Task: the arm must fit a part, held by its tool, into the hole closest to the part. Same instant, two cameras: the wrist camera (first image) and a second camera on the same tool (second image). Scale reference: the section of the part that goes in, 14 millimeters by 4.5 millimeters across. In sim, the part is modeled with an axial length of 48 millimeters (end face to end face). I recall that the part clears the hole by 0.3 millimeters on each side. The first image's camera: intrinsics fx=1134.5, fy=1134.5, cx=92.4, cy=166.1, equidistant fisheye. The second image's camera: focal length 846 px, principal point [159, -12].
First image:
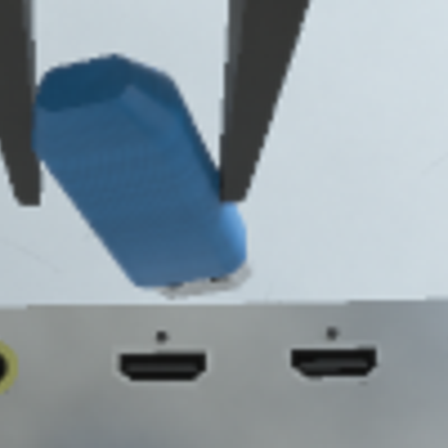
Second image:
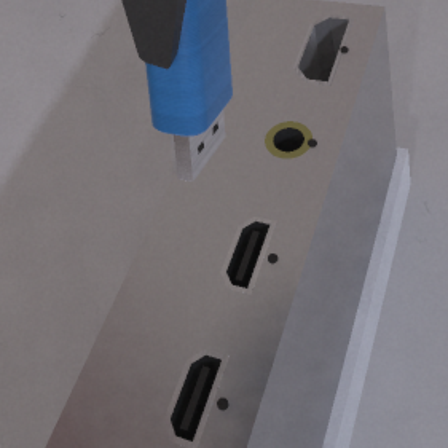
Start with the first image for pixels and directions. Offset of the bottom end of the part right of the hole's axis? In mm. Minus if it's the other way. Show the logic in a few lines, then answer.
Tip at [203, 280], hole at [162, 366]
Gap along the axis ≈ 34.3 mm
Pushed straight in, it lands at [189, 374]
Its miss has a component of 27.4 px right
Scale that way ≈ 6.06 px/mm
Offset = 27.4 / 6.06 = 4.5 mm
Answer: 4.5

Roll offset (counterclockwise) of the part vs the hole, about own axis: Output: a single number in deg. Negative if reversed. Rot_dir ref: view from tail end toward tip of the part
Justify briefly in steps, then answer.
Across its tip, its midline runs from [155, 288] to [253, 272]
Matched to the hole, that would run from [155, 288] to [253, 272]
So it's rolled about 0°
Answer: 0

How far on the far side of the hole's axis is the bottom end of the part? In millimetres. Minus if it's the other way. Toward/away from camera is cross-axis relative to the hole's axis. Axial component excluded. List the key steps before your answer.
The first image: tip at [203, 280], hole at [162, 366]
The second image: tip at [197, 157], hole at [246, 252]
Let g be the gap along the axis, d the offset away from the first image's camera, and s the offset to the right in the first image
s ≈ 4.5 mm
In the first image it looks 12.4 mm out along the axis: 0.39 g + 0.92 d - 0.03 s = 12.4
In the second image it looks 16.8 mm out along the axis: 0.56 g - 0.55 d - 0.62 s = 16.8
Solving: g = 34.1 mm, d = -0.9 mm
Answer: -0.9

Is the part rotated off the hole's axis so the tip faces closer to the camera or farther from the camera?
Farther

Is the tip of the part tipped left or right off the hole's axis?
Right
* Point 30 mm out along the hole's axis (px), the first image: [170, 285]
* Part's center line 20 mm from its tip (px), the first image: [162, 212]
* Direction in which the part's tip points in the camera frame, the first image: [0.34, 0.50, 0.79]
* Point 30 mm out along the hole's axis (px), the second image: [219, 155]
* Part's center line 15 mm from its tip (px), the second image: [190, 78]
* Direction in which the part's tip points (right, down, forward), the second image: [0.09, 0.93, 0.37]
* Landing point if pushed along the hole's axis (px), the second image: [232, 270]

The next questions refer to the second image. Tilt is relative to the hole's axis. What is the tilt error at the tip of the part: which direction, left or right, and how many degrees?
Left, 10°
